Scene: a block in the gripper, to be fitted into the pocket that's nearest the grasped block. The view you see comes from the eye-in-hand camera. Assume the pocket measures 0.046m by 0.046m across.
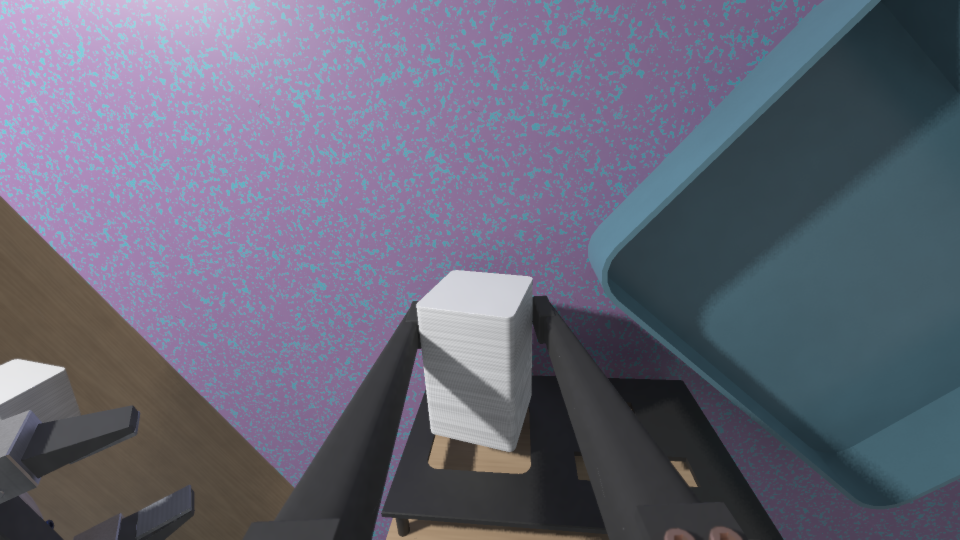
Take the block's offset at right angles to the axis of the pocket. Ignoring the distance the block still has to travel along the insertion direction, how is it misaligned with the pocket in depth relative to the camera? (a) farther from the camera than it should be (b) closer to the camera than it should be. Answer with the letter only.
a

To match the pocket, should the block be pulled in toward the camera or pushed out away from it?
Pulled in

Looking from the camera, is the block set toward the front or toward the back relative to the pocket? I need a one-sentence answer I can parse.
It is set toward the back.

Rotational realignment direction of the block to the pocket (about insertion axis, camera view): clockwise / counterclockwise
counterclockwise

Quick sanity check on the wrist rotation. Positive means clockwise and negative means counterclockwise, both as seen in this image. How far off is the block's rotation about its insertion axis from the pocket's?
13°

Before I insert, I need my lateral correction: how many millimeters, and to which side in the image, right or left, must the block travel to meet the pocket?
1 mm, left

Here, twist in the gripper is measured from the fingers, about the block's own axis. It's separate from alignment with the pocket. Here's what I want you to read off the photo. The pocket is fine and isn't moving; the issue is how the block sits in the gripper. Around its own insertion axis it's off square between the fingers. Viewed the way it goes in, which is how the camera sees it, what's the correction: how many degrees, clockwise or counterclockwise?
20 degrees counterclockwise

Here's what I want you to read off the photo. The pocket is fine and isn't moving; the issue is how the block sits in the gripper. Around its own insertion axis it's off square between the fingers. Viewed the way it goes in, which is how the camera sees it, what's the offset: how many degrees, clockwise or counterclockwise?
20 degrees clockwise
